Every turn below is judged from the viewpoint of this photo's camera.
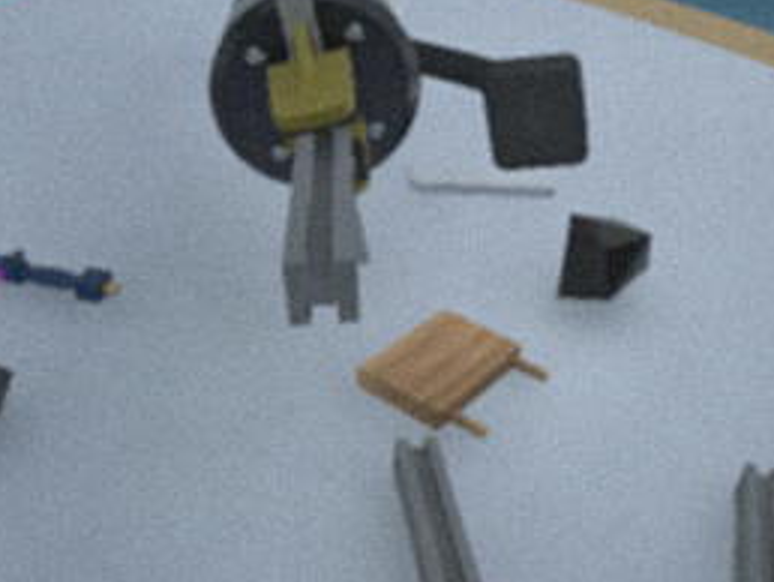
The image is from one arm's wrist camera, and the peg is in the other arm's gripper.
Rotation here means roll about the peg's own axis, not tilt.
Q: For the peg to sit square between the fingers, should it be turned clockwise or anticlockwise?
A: Anticlockwise
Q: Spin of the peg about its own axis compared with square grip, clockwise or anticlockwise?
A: Clockwise
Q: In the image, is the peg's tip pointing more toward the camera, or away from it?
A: Toward
